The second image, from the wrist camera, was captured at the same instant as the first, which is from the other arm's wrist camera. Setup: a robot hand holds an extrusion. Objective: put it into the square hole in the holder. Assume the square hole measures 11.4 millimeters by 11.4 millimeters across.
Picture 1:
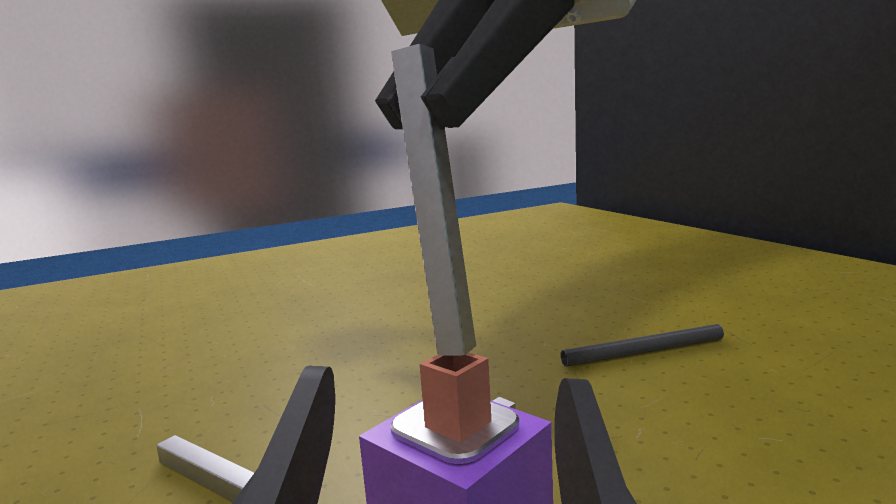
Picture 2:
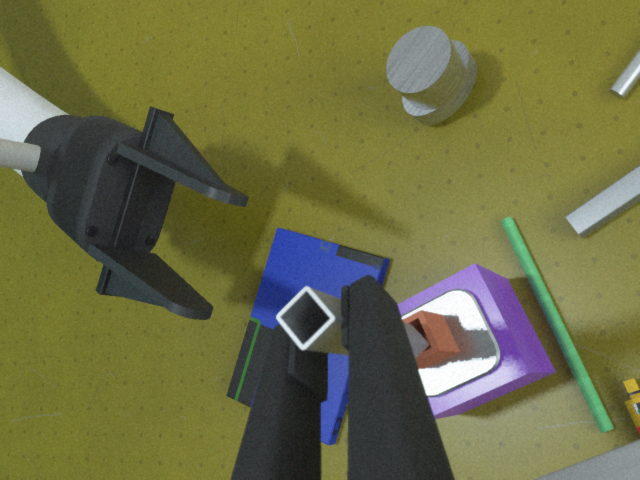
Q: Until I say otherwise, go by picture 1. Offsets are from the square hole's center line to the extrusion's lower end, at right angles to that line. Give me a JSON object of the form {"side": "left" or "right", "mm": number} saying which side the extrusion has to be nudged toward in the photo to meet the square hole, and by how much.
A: {"side": "left", "mm": 1}
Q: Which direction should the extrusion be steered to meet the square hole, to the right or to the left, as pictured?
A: It should be steered to the left.
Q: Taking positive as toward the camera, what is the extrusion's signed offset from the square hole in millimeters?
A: -1 mm
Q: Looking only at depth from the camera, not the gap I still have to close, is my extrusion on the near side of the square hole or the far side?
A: It's on the far side.
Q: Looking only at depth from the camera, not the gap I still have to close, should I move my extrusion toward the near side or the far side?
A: Toward the near side.
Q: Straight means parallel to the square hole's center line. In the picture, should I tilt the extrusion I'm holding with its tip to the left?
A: Yes
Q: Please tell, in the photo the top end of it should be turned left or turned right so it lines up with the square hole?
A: right
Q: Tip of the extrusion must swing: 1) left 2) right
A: 1
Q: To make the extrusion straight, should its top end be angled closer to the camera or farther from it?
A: It should be angled closer to the camera.
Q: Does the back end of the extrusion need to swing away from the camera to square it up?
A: No
